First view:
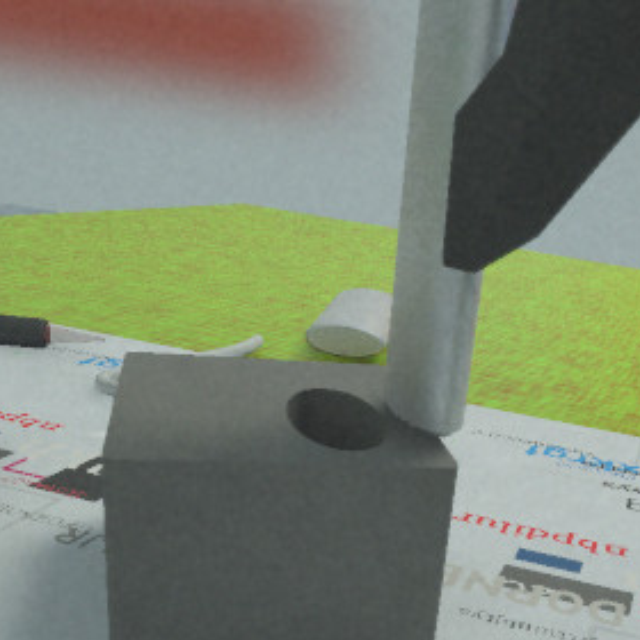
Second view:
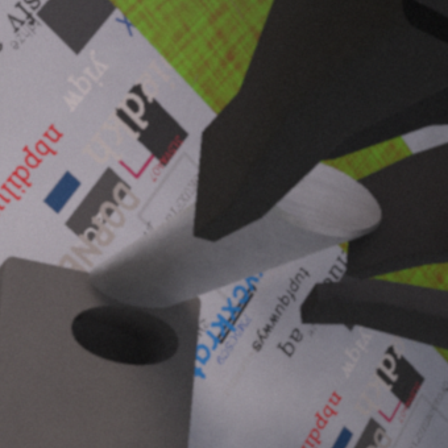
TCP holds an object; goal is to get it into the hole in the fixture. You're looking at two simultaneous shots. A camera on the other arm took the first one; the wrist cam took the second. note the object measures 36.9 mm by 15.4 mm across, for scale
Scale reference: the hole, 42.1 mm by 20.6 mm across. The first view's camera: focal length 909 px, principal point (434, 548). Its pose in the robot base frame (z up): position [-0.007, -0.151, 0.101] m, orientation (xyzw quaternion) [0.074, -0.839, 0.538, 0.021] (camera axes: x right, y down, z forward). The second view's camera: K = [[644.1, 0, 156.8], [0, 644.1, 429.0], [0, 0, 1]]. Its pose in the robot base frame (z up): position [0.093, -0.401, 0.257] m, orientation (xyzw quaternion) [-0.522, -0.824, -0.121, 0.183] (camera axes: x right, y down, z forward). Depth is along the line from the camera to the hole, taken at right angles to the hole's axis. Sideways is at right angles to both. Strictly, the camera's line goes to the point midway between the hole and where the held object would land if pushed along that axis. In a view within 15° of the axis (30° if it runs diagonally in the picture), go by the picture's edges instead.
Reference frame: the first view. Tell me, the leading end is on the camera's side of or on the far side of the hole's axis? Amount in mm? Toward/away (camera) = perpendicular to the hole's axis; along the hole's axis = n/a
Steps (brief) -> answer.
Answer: The first view: leading end at (421, 410), hole at (336, 416)
The second view: leading end at (137, 285), hole at (127, 335)
Let g be the gap along the axis, d the offset away from the first view's camera, and s the offset to the right in the first view
s ≈ 17.9 mm
In the first view it looks 2.9 mm out along the axis: 0.95 g + 0.3 d - 0.01 s = 2.9
In the second view it looks 8.9 mm out along the axis: 0.41 g - 0.73 d + 0.55 s = 8.9
Solving: g = 2.4 mm, d = 2.6 mm
=> 2.6 mm to the far side
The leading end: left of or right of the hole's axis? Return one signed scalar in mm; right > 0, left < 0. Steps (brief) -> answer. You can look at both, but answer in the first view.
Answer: Leading end at (421, 410), hole at (336, 416)
Gap along the axis ≈ 2.4 mm
Pushed straight in, it lands at (420, 421)
Its miss has a component of 84.3 px right
Scale that way ≈ 4.7 px/mm
Offset = 84.3 / 4.7 = 17.9 mm
=> +17.9
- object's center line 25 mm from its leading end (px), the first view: (434, 291)
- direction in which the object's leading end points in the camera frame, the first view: [-0.11, 0.90, 0.42]
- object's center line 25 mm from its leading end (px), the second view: (167, 270)
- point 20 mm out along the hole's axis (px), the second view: (150, 328)
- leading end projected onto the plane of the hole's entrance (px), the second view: (134, 286)
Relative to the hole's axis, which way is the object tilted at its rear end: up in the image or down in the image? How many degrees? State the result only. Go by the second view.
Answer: 0°
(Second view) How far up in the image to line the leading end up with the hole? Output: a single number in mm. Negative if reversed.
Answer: -15.2
